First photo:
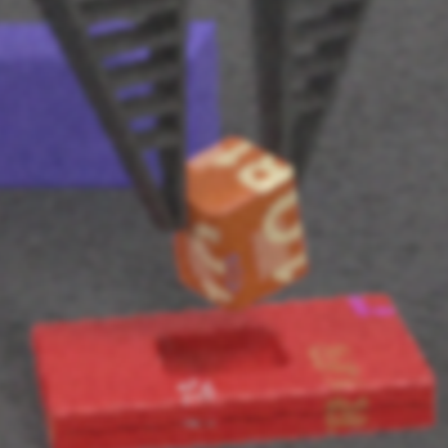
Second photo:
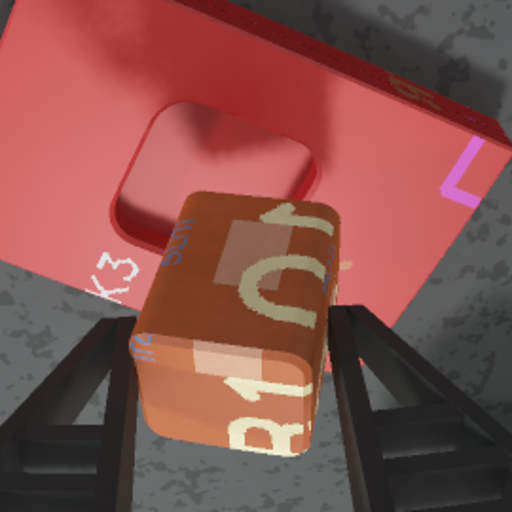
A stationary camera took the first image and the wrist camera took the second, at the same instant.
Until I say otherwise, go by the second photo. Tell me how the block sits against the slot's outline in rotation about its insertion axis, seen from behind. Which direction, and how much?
Counterclockwise, 28 degrees
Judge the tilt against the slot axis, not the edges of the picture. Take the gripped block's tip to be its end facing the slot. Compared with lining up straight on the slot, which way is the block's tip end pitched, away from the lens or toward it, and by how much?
Toward the lens, 8°
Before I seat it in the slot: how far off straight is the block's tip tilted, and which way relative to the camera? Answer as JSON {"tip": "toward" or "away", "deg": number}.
{"tip": "toward", "deg": 8}
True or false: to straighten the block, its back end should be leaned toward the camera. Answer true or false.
true
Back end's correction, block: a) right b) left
a
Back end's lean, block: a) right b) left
b
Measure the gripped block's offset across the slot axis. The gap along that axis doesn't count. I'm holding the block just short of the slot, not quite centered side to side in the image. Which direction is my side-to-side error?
Rightward.
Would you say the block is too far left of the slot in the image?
No
